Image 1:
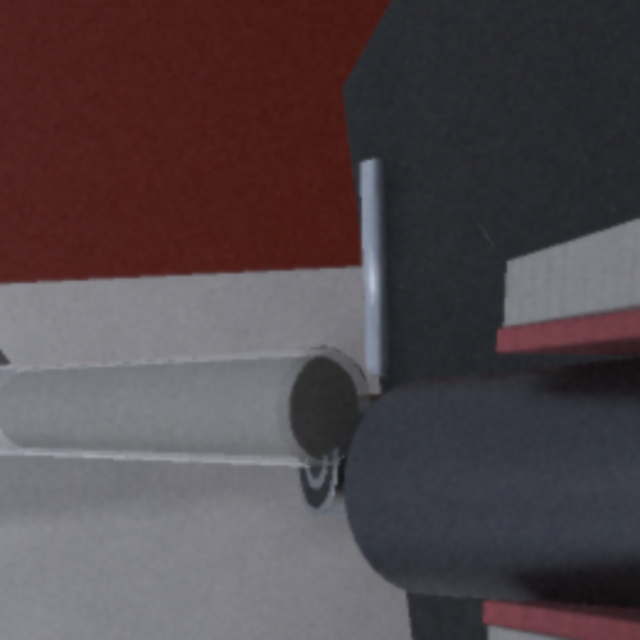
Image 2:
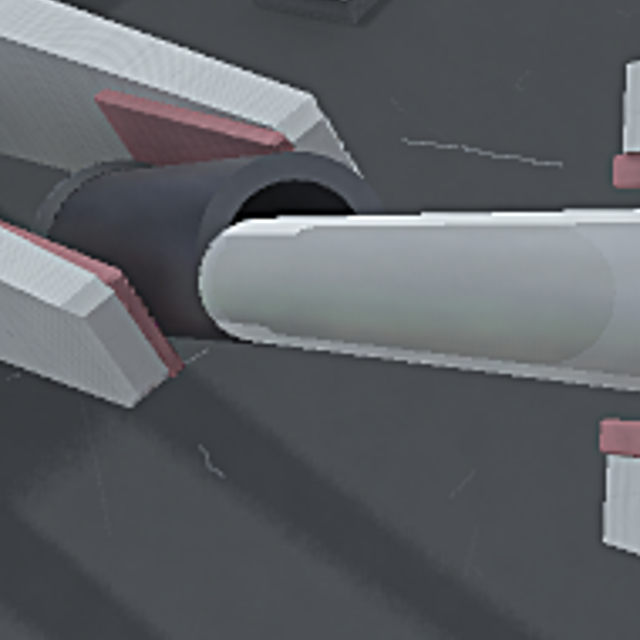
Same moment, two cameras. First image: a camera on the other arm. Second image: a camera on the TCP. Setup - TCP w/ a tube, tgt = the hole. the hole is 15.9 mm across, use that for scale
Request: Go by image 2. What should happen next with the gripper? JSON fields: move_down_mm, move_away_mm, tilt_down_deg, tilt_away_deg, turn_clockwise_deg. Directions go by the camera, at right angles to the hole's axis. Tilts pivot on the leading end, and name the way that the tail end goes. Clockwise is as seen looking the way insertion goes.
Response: {"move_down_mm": -3.3, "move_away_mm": 8.8, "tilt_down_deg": -1, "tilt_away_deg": 4, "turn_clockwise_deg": 0}
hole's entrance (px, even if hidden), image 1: x=427, y=486
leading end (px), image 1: x=330, y=406
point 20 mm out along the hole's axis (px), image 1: x=268, y=489
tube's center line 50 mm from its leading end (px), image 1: x=23, y=409
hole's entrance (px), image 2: x=294, y=249
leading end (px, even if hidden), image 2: x=258, y=279
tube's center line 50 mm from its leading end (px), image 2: x=551, y=295
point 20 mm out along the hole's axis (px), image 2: x=406, y=248
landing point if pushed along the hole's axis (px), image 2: x=216, y=279
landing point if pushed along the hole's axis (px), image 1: x=404, y=400
